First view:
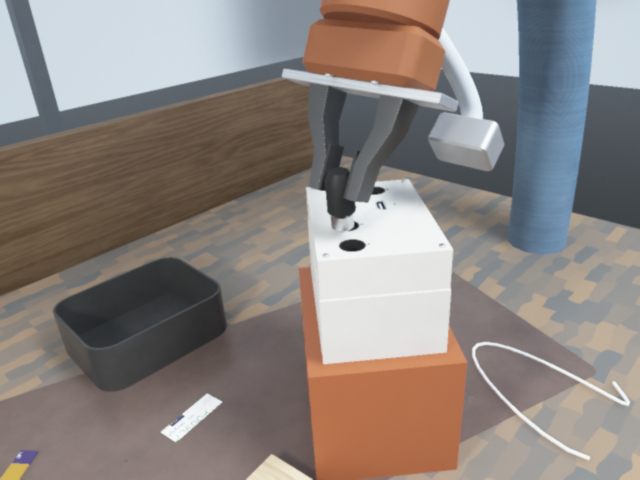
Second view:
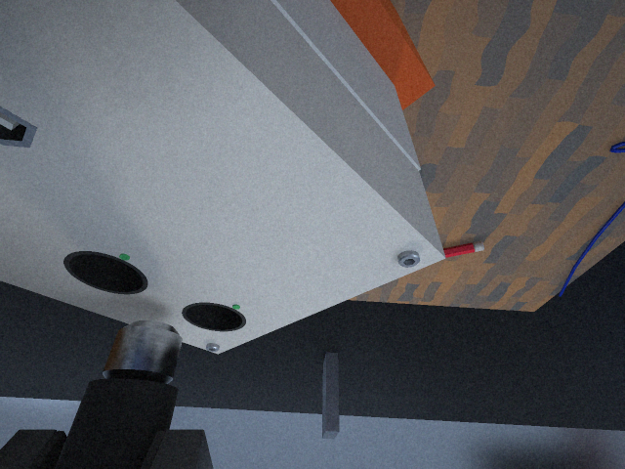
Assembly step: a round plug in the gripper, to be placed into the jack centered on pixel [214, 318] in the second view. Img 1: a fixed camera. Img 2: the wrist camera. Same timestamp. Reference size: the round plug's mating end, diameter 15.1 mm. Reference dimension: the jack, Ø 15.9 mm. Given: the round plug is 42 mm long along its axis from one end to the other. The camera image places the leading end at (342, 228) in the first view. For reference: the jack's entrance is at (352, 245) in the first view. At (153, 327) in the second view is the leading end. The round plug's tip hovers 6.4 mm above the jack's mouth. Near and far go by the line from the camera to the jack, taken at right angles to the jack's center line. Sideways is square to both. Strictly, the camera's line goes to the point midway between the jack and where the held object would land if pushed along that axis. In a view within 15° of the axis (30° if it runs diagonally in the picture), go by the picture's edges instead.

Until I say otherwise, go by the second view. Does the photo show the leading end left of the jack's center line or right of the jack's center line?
left

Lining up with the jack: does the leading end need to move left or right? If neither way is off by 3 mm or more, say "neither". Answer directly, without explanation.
right

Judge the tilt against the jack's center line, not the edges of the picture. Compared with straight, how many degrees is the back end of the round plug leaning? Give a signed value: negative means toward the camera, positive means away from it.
+4°

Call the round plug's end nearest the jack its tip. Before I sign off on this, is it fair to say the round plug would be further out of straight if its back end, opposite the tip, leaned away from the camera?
Yes
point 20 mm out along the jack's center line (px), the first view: (351, 217)
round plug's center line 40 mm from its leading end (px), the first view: (339, 174)
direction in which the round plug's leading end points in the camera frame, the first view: [0.08, 0.84, 0.54]
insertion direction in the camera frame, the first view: [0.05, 0.88, 0.46]
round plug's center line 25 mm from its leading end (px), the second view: (117, 444)
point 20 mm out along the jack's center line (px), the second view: (194, 394)
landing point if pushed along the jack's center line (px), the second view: (162, 305)
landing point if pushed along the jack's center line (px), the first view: (343, 236)

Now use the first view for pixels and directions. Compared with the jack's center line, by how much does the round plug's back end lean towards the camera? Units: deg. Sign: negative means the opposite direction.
5

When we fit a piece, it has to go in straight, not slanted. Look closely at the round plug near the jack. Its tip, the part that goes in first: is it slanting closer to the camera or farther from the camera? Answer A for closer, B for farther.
B

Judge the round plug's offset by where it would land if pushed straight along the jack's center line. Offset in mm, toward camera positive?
-12.9 mm

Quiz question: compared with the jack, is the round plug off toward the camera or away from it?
Away from it
